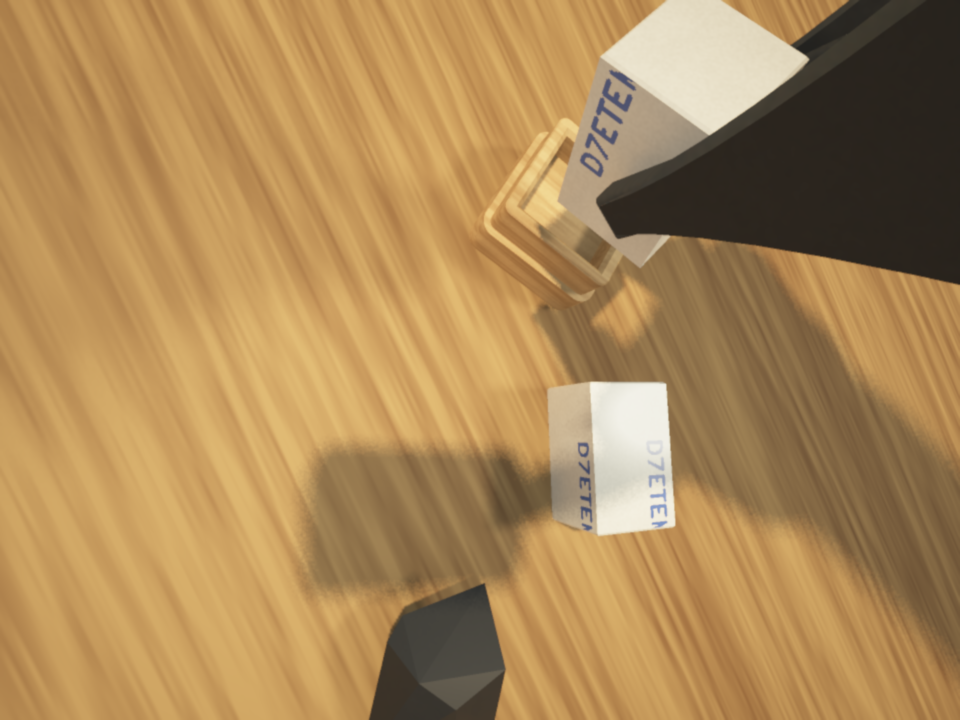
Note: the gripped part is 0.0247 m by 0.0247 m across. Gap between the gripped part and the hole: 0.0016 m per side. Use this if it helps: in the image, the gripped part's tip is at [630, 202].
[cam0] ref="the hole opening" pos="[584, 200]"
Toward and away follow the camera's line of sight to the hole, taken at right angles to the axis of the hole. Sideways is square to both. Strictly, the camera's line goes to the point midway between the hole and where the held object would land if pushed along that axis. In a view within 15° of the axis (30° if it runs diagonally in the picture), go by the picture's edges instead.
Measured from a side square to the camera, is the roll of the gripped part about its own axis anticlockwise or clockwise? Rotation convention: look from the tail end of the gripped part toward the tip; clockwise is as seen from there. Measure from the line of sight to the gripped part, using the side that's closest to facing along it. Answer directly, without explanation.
Clockwise
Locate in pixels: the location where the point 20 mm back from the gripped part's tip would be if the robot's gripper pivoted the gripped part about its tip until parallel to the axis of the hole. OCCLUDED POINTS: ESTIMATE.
[691, 162]
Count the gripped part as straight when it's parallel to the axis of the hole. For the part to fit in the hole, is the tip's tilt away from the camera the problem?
Yes
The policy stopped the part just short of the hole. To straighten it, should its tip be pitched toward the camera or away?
Its tip should be pitched toward the camera.
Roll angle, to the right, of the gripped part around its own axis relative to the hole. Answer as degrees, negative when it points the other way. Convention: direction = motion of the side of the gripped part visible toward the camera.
-14
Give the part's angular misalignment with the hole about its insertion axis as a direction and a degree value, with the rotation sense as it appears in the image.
clockwise 14 deg
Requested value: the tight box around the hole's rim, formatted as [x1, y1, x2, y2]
[522, 133, 641, 268]
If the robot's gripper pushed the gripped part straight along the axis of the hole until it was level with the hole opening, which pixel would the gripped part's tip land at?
[579, 235]
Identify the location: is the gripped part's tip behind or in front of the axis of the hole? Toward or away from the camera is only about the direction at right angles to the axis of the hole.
In front
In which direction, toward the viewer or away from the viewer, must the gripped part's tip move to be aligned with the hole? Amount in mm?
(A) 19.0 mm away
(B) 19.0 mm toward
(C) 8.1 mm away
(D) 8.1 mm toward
C
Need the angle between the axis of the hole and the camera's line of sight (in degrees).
39
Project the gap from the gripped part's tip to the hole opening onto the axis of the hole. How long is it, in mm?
23.0 mm
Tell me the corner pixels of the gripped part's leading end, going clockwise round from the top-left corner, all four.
[559, 202], [622, 144], [699, 202], [638, 266]
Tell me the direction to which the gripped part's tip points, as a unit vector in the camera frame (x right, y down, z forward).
[-0.04, 0.31, 0.95]
